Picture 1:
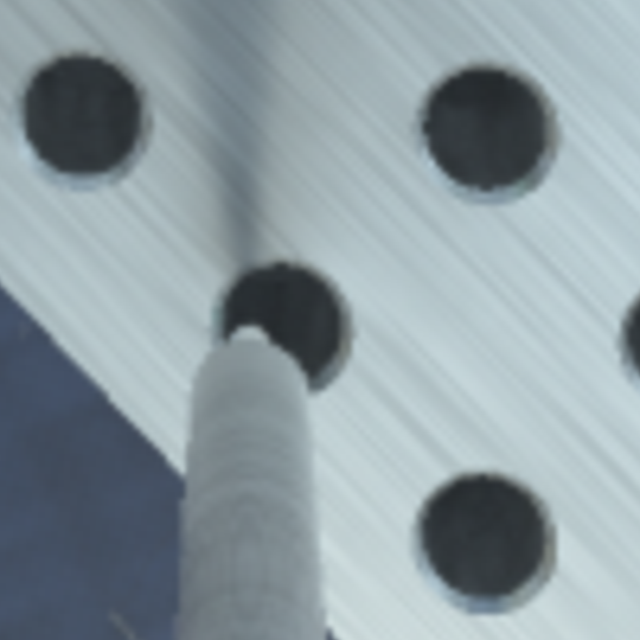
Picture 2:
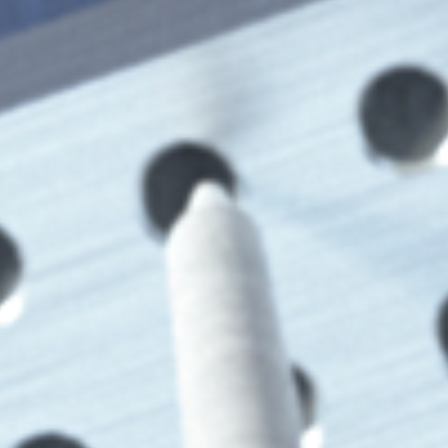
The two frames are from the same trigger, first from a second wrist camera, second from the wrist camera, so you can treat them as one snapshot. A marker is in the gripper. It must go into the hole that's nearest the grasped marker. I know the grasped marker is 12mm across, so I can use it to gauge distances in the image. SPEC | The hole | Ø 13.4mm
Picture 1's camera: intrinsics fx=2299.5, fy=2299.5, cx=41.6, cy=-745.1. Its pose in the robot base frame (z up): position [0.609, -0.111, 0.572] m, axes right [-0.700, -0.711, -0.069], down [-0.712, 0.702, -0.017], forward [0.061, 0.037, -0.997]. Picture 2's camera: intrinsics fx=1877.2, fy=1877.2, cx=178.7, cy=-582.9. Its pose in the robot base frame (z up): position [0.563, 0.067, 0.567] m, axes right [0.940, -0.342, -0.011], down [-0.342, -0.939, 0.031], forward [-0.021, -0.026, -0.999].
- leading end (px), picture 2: [206, 179]
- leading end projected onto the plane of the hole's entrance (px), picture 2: [206, 175]
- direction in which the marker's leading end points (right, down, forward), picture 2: [-0.05, -0.04, 1.00]
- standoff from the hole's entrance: 1 mm
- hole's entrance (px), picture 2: [189, 196]
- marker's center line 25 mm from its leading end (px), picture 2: [220, 272]
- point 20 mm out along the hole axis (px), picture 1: [288, 419]
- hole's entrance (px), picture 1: [281, 329]
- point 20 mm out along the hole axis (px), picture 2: [188, 268]

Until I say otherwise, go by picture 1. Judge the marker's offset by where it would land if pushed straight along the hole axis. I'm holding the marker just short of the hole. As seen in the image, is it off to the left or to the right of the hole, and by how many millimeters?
To the left, 3 mm

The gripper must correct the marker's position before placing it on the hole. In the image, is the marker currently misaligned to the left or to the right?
To the left
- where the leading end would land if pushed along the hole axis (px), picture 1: [249, 320]
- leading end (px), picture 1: [249, 325]

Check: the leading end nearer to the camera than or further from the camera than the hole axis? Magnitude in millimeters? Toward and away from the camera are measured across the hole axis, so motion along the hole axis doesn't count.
nearer, 1 mm
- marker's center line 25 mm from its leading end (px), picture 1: [250, 424]

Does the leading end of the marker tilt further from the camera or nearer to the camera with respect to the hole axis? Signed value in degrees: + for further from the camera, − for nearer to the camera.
3

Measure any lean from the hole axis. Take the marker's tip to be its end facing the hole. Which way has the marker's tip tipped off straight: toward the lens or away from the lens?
Away from the lens, by 3°.

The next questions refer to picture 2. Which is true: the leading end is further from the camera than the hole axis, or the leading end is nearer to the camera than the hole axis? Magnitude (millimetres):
nearer, 3 mm

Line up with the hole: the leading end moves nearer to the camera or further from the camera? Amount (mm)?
further, 3 mm
